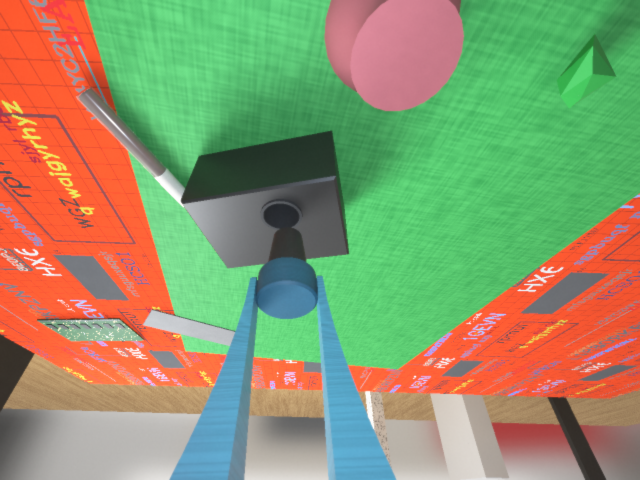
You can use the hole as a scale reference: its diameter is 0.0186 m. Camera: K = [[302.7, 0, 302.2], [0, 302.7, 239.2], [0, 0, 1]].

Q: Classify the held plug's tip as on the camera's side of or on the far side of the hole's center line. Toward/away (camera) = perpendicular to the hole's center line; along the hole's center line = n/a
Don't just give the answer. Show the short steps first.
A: Tip at (287, 238), hole at (281, 216)
Gap along the axis ≈ 10.6 mm
Pushed straight in, it lands at (288, 222)
Its miss has a component of 5.6 px away from the camera
Scale that way ≈ 1.34 px/mm
Offset = 5.6 / 1.34 = 4.2 mm
Answer: far side
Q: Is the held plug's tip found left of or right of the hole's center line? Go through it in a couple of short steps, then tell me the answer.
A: Tip at (287, 238), hole at (281, 216)
Gap along the axis ≈ 10.6 mm
Pushed straight in, it lands at (288, 222)
Its miss has a component of 7.9 px right
Scale that way ≈ 1.93 px/mm
Offset = 7.9 / 1.93 = 4.1 mm
Answer: right
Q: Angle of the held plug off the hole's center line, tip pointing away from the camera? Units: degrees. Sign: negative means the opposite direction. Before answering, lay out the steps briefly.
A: If it were straight, the held plug would be seen about 50° from end-on
It's seen about 42° from end-on
Its tail end leans 50 - 42 = 8° towards the camera, so its tip points away from the camera
Answer: 8
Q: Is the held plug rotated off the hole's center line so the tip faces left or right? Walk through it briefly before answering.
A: Tip at (287, 238)
30 mm back along its center line: (287, 284)
If it were straight, that would be at (284, 290)
The difference has a component of 2.3 px right
At about 2.32 px/mm, that's 2.3 / 2.32 = 1.0 mm
Its tail end leans asin(1.0 / 30) = 2° that way, so its tip points left
Answer: left
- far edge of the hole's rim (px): (280, 228)
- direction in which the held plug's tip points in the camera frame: [-0.03, -0.67, 0.74]
